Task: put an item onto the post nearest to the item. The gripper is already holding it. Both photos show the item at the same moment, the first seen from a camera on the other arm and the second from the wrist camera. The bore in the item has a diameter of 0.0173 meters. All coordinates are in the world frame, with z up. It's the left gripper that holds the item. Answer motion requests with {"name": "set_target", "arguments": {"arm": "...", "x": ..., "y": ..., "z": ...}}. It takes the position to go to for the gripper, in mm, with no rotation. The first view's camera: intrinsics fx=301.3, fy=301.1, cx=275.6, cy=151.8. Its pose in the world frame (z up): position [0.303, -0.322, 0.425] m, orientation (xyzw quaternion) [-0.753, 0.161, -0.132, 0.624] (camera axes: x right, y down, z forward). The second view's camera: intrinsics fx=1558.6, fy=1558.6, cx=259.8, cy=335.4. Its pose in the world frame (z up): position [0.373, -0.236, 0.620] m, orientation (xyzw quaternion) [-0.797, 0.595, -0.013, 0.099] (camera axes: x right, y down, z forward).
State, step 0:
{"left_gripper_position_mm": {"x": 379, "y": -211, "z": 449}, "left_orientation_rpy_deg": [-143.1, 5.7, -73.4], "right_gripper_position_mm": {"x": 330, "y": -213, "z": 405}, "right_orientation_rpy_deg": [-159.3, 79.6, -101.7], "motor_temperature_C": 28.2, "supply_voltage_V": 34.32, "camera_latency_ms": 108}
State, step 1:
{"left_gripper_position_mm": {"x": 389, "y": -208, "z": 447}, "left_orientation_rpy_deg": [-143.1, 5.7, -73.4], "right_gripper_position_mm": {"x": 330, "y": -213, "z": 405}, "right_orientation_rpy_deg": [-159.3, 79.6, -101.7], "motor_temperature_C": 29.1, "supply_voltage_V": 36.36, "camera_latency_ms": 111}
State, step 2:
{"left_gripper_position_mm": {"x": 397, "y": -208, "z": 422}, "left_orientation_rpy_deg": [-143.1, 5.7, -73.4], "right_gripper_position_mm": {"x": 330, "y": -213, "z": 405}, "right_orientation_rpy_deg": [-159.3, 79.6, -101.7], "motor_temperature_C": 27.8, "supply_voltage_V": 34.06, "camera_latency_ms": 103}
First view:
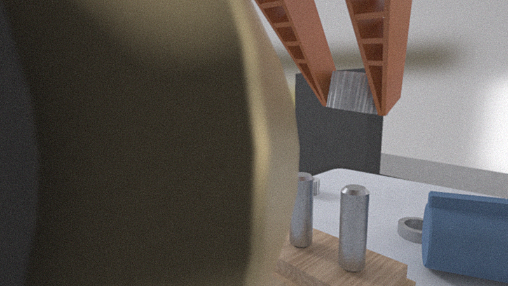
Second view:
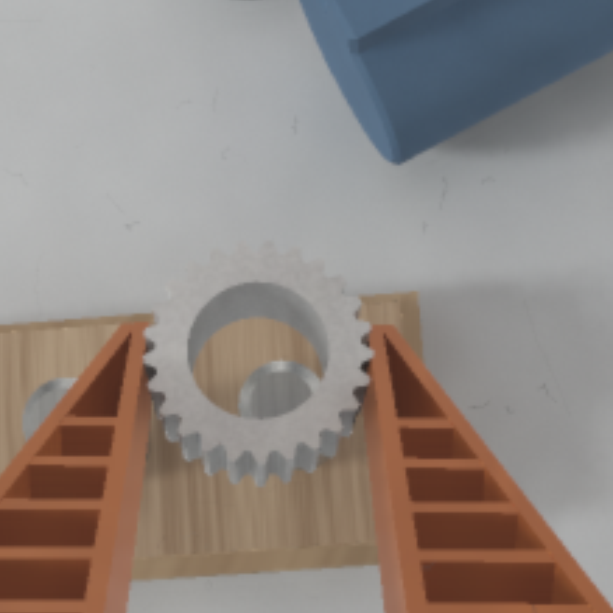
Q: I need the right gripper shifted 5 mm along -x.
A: {"name": "set_target", "arguments": {"arm": "right", "x": 325, "y": -213, "z": 405}}
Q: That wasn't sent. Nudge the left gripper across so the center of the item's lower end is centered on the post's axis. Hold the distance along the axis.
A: {"name": "set_target", "arguments": {"arm": "left", "x": 399, "y": -207, "z": 422}}
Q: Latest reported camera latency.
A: 103 ms
